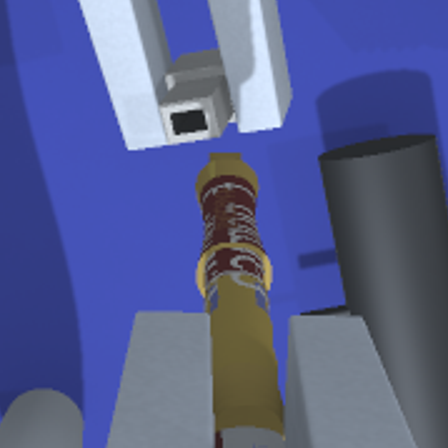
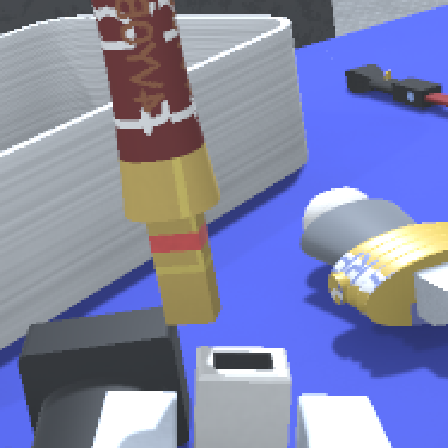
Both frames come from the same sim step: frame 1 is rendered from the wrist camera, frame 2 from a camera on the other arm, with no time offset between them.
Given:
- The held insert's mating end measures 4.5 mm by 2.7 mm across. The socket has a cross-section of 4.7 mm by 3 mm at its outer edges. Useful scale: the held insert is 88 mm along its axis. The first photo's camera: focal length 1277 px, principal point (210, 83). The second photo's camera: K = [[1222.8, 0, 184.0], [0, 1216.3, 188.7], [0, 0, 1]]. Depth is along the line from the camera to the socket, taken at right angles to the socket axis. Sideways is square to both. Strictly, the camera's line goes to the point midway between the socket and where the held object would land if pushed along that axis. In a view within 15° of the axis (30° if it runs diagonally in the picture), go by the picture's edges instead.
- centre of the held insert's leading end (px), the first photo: (224, 161)
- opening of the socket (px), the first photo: (188, 121)
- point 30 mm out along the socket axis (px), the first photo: (137, 198)
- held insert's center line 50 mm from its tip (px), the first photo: (237, 314)
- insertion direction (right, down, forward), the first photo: [0.19, -0.28, 0.94]
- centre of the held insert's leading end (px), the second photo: (194, 318)
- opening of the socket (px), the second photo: (243, 360)
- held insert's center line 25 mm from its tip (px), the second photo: (141, 46)
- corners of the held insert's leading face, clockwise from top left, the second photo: (174, 312), (222, 310), (215, 323), (166, 326)
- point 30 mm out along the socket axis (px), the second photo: (259, 9)
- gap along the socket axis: 0.9 mm
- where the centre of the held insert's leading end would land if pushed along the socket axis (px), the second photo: (194, 327)
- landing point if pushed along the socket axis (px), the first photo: (226, 159)
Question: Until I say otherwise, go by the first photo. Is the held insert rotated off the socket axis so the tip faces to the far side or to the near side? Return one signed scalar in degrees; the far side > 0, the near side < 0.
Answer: 7
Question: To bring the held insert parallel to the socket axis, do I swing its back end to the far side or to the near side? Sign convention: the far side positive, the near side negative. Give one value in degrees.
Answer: 7
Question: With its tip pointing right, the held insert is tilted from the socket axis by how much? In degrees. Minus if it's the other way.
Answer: -9
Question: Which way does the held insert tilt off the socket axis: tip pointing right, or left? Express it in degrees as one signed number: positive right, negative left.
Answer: -9
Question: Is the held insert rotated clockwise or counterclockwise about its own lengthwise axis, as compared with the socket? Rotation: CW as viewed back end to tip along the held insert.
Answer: clockwise
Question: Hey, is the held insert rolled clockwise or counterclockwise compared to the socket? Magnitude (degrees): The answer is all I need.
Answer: clockwise, 15°
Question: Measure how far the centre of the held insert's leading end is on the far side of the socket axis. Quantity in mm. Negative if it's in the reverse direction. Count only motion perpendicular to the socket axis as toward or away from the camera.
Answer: 2.0
